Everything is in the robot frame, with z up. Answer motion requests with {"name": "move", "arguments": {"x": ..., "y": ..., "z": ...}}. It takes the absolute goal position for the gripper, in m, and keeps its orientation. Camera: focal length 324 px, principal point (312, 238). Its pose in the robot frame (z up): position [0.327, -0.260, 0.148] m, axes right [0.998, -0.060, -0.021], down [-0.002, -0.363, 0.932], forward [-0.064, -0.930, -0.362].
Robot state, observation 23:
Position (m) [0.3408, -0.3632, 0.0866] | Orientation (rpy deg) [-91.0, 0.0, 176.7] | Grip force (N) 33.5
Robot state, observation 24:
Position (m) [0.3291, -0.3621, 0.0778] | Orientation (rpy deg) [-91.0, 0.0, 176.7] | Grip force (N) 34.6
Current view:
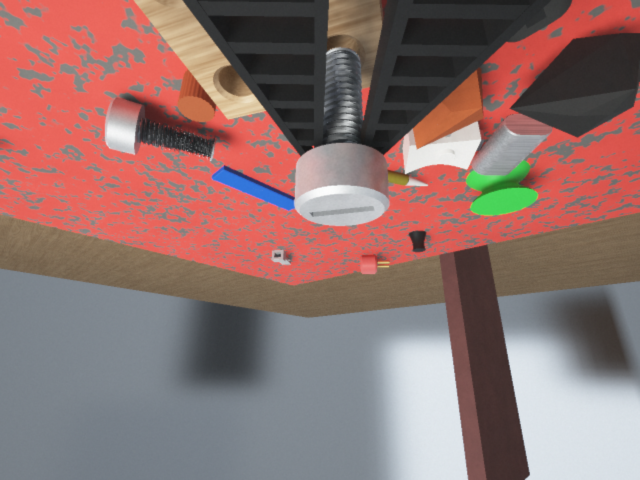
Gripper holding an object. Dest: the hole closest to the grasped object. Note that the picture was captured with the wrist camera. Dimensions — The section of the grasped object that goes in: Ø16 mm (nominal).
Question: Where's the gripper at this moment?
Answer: [0.3291, -0.3621, 0.0778]
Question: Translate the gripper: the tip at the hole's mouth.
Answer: {"name": "move", "arguments": {"x": 0.3288, "y": -0.3674, "z": 0.0689}}
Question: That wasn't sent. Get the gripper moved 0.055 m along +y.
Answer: {"name": "move", "arguments": {"x": 0.3291, "y": -0.3071, "z": 0.0778}}
